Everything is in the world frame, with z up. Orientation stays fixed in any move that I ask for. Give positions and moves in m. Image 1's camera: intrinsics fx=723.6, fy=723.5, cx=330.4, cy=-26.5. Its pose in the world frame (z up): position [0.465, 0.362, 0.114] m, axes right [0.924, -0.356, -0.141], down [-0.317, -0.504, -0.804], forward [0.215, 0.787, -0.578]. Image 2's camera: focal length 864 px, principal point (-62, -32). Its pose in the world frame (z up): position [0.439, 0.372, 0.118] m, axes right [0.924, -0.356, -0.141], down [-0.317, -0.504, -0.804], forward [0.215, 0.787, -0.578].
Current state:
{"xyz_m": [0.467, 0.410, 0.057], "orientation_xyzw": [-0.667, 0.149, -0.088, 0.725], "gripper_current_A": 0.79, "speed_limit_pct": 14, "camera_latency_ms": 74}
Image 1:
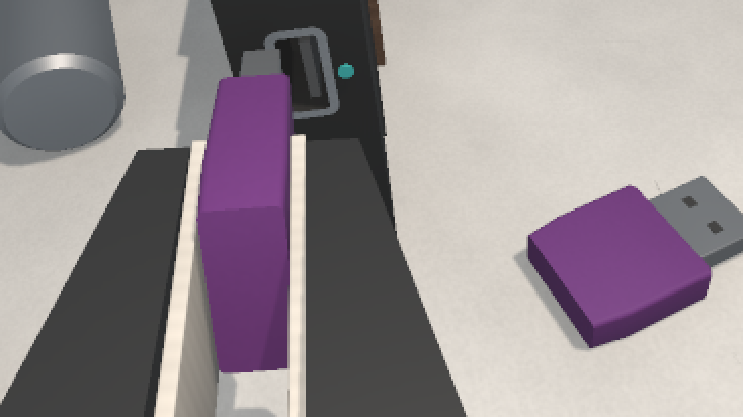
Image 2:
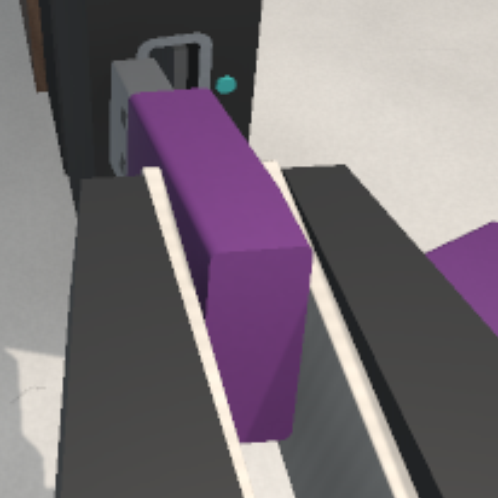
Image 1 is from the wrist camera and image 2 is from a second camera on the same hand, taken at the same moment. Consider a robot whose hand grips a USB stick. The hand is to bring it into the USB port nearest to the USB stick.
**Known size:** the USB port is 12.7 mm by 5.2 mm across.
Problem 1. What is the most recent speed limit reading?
14%
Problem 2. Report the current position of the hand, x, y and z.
[0.467, 0.410, 0.057]
